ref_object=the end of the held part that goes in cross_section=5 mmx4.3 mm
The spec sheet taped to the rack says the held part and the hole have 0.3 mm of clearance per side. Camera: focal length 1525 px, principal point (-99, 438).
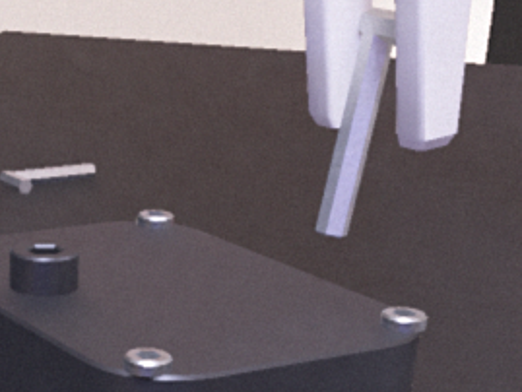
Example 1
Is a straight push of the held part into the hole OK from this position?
Not yet. Tilt the held part's tail end 7 degrees left and 5 degrees toward the camera, pivoting on its tip. Move the held part 43.9 mm left and 8.9 mm toward the camera. Then guide it straight in.
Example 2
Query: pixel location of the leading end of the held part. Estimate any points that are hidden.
(330, 234)
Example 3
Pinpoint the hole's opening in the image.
(44, 249)
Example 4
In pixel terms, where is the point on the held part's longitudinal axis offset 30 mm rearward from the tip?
(377, 39)
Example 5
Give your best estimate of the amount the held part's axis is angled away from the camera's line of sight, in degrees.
81 degrees
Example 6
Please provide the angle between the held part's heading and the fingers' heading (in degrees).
15 degrees
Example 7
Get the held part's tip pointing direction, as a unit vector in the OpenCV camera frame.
[-0.14, 0.93, 0.32]
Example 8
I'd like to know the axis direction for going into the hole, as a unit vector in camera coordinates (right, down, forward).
[0.00, 0.92, 0.38]
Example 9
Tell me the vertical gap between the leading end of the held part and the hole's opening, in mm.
2.5 mm
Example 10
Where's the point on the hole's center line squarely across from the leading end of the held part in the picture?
(45, 234)
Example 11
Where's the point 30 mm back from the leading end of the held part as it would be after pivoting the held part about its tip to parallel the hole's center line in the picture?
(352, 38)
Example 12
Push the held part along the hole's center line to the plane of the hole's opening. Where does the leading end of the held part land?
(328, 249)
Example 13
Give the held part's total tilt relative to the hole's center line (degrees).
9 degrees
